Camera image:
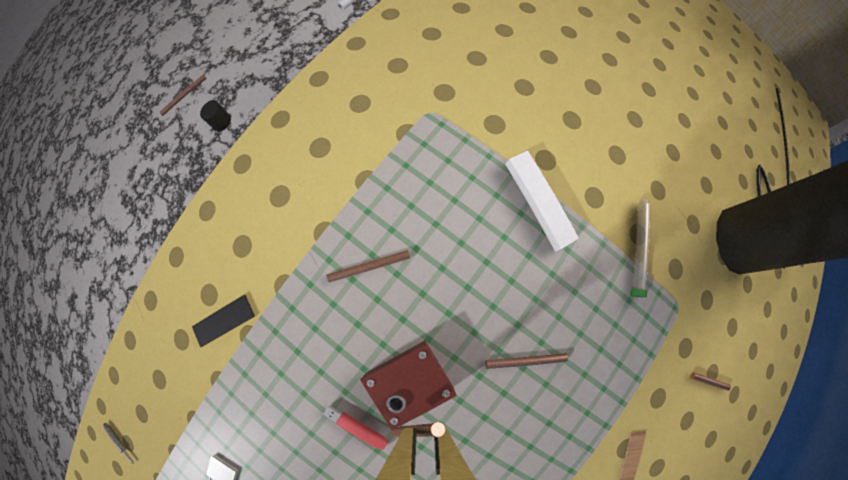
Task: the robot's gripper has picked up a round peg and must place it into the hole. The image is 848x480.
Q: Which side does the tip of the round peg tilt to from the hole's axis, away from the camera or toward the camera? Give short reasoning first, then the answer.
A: Tip at (395, 431)
50 mm back along its center line: (425, 430)
If it were straight, that would be at (387, 465)
The difference has a component of 37.0 px toward the camera
At about 1.72 px/mm, that's 37.0 / 1.72 = 21.5 mm
Its rear end leans asin(21.5 / 50) = 25° that way, so its tip points away from the camera
=> away

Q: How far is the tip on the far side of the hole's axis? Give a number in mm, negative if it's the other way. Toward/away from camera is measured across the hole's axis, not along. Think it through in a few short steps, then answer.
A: Tip at (395, 431), hole at (395, 404)
Gap along the axis ≈ 13.6 mm
Pushed straight in, it lands at (397, 424)
Its miss has a component of 19.3 px away from the camera
Scale that way ≈ 1.36 px/mm
Offset = 19.3 / 1.36 = 14.2 mm
=> 14.2

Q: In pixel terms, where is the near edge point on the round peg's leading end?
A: (396, 426)

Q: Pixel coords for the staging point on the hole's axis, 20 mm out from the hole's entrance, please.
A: (393, 413)

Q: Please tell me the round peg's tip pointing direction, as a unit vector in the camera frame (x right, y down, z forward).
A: [-0.38, 0.50, 0.78]

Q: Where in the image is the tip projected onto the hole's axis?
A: (394, 410)
